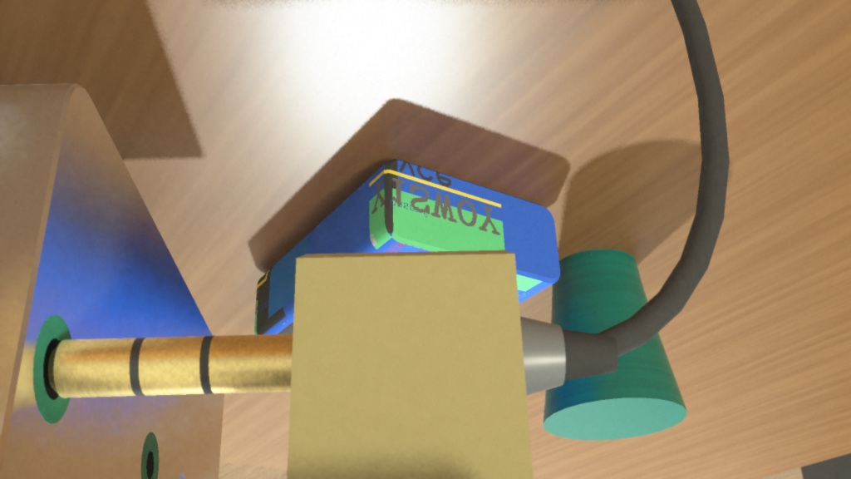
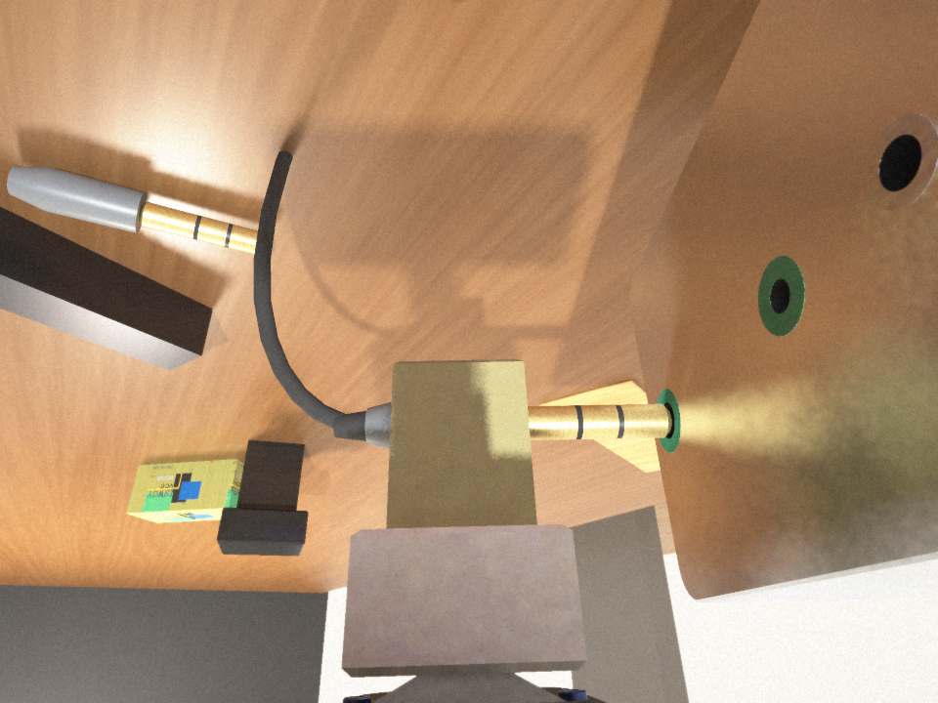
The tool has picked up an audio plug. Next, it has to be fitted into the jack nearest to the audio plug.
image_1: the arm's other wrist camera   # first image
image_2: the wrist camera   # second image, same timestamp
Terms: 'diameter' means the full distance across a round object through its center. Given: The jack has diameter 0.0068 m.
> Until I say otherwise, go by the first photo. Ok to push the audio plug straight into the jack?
Yes. It's lined up and straight, so push it straight in.
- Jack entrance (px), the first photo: (54, 368)
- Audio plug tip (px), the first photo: (55, 368)
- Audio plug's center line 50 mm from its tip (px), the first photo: (506, 356)
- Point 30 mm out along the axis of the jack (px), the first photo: (326, 361)
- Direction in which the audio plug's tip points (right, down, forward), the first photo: [-1.00, 0.02, -0.02]
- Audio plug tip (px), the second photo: (667, 420)
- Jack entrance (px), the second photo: (668, 420)
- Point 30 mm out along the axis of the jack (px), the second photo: (508, 423)
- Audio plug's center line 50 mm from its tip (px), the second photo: (400, 425)
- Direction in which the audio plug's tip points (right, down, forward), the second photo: [1.00, -0.02, 0.02]
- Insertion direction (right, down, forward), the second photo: [1.00, -0.01, 0.02]
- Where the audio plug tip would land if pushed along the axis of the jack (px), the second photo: (667, 420)
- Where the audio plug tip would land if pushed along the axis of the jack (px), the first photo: (54, 368)
